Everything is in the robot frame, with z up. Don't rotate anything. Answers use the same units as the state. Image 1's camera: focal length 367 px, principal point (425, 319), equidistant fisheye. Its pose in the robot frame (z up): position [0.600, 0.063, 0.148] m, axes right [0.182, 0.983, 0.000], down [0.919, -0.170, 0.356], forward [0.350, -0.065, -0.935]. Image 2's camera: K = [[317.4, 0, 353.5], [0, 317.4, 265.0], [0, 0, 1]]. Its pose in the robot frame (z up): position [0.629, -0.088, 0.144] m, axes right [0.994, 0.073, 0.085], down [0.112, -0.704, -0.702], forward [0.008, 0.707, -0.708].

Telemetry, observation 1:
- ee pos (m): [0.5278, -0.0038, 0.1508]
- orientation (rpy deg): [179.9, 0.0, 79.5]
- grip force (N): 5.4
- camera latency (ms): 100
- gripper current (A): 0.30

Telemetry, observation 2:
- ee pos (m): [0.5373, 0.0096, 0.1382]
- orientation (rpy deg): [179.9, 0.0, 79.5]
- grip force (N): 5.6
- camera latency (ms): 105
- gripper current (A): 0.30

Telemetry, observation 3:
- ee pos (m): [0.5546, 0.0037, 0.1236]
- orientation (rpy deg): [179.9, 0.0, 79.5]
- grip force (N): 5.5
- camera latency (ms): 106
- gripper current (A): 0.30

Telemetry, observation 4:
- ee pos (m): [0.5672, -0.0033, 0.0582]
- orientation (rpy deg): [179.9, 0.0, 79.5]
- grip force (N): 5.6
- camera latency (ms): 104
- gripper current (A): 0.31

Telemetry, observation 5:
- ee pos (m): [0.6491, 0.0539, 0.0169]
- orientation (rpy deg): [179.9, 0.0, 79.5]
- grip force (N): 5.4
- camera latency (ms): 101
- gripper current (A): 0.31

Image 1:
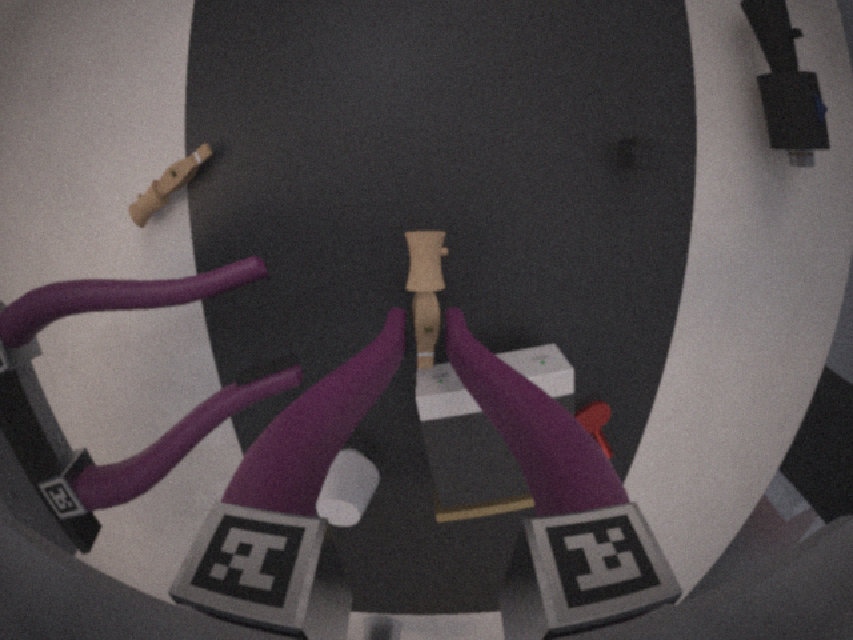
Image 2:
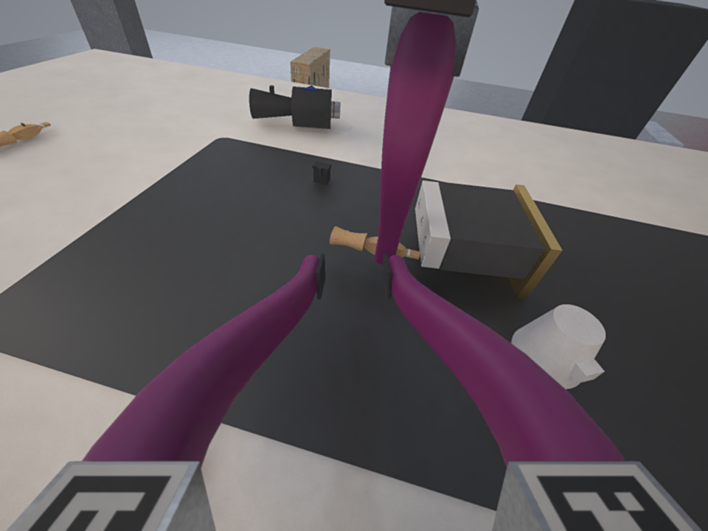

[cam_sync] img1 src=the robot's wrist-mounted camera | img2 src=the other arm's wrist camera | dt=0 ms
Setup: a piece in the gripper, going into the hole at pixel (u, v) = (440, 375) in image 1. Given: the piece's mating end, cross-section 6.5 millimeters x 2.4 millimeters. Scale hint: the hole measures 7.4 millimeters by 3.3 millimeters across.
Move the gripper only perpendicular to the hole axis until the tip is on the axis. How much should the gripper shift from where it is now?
[0.0000, 0.0055, 0.0050]
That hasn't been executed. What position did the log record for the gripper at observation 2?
[0.5373, 0.0096, 0.1382]
